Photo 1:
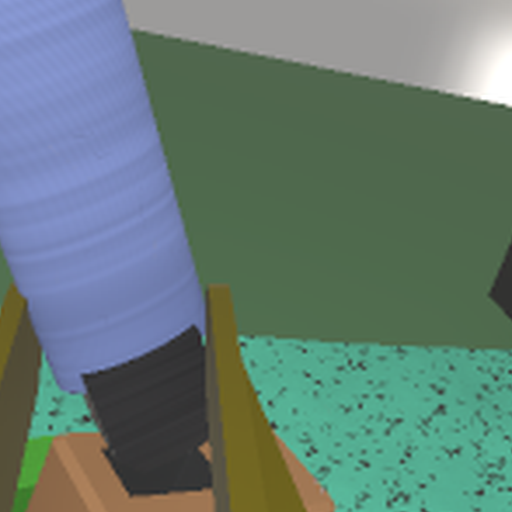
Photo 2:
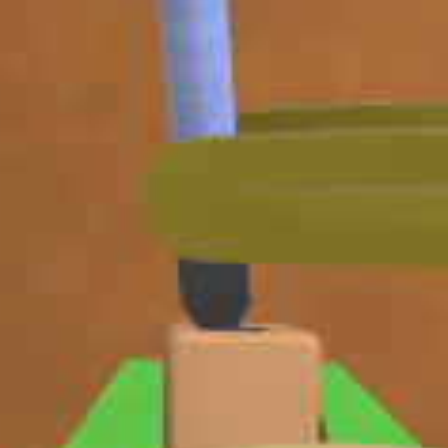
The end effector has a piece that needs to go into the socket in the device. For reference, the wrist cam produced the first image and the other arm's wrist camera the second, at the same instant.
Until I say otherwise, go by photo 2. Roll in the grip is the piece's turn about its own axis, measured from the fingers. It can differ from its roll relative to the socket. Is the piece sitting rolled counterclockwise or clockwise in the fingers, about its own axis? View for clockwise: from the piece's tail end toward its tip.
Counterclockwise
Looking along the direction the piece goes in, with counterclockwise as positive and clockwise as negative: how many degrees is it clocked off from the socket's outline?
-3°
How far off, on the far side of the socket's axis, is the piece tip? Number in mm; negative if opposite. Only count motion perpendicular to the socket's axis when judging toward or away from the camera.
+0.1
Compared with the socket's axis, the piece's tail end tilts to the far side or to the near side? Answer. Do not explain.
Near side
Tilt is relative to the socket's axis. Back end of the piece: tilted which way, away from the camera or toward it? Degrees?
Toward the camera, 33°
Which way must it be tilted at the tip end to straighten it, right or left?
left
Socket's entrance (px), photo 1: (164, 468)
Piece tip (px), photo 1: (167, 445)
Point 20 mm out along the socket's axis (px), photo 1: (214, 359)
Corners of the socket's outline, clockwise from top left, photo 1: (100, 448), (195, 442), (228, 487), (130, 497)
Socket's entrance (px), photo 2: (229, 328)
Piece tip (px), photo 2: (218, 308)
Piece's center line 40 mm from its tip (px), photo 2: (197, 63)
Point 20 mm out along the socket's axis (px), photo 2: (232, 199)
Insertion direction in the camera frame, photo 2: [-0.02, 0.99, 0.13]
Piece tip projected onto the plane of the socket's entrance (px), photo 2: (217, 328)
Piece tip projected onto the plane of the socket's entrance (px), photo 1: (160, 460)
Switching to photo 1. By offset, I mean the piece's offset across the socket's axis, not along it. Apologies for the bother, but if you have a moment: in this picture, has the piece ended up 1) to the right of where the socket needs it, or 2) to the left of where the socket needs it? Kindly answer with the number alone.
2
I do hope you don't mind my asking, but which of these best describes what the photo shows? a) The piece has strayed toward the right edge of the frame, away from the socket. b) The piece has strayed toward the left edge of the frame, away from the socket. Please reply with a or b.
b
